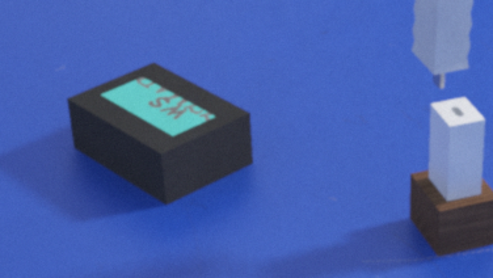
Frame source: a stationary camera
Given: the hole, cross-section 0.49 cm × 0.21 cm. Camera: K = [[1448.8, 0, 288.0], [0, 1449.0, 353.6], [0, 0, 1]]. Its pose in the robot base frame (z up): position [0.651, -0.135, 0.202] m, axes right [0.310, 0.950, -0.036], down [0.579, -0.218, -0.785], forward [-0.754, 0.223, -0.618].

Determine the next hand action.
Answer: Roll the gripped component 2° clockwise, as seen from its top. Shift the gripped component 4.8 mm right and 7.3 mm closer to the camera. Then push it straight in.
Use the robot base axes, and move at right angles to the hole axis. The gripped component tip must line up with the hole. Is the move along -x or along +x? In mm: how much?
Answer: 8.6 mm +x
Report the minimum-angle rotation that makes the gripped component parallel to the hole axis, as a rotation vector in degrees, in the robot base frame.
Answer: [1, -2, 0]
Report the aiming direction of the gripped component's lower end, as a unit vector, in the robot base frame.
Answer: [-0.03, -0.01, -1.00]
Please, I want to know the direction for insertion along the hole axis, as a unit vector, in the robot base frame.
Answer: [0.00, 0.00, -1.00]
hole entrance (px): [457, 111]
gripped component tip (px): [438, 84]
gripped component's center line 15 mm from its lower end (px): [441, 27]
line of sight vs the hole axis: 61°
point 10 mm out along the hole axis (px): [459, 73]
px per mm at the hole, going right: 4.2
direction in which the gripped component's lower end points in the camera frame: [0.01, 0.77, 0.64]
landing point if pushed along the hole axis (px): [438, 96]
